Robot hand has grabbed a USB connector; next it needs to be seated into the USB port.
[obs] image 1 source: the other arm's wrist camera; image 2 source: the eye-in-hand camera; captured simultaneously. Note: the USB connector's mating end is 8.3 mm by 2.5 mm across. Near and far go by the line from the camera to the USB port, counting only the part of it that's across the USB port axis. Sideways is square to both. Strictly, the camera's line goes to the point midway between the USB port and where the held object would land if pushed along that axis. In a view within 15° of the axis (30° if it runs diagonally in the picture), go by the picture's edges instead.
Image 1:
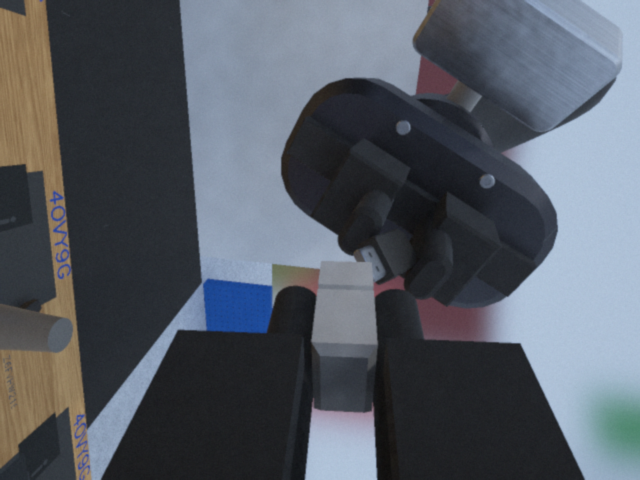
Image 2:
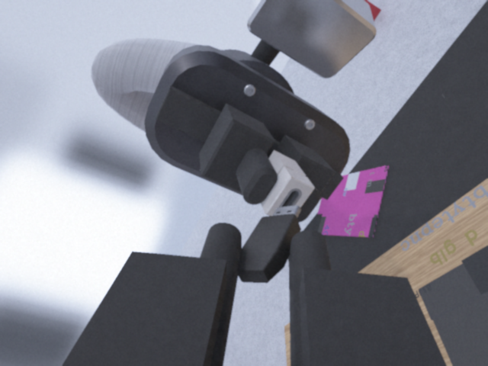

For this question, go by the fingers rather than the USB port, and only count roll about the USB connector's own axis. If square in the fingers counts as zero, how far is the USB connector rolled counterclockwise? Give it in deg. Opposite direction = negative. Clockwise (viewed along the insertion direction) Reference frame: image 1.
25
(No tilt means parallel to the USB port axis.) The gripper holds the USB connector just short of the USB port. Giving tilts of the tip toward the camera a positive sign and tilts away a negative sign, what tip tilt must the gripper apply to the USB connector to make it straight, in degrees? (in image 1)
-23°
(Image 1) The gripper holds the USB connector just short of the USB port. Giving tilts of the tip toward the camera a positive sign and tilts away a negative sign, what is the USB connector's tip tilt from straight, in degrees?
+23°
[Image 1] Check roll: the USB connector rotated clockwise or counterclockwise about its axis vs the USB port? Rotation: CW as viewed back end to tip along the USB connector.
Clockwise
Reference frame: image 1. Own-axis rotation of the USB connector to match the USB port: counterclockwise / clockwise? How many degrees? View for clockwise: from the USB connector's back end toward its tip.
36° counterclockwise
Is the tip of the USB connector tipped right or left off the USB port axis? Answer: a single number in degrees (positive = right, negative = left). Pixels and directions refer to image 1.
-25
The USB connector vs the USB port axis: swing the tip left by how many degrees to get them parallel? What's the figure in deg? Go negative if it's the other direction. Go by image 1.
-25
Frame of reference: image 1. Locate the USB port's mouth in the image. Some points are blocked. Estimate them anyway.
(345, 291)
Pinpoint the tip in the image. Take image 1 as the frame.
(363, 266)
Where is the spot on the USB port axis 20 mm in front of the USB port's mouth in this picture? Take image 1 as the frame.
(346, 241)
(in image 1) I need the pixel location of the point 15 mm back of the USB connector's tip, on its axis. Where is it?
(387, 255)
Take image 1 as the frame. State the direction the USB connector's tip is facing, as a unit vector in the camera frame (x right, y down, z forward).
[-0.50, 0.14, -0.85]
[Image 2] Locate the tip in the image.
(288, 209)
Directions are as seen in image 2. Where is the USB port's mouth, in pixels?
(290, 201)
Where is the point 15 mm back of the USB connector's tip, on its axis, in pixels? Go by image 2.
(271, 240)
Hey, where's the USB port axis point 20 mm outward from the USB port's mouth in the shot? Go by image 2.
(310, 238)
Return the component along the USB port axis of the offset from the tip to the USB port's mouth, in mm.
8.4
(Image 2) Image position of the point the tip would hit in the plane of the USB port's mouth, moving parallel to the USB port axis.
(281, 195)
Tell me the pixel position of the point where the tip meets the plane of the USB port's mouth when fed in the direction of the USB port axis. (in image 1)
(364, 290)
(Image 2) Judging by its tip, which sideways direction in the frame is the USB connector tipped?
Right
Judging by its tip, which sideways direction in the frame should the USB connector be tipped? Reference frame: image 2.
Left
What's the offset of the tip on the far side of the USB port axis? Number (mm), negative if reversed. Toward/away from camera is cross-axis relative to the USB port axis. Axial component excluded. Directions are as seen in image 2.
-3.7
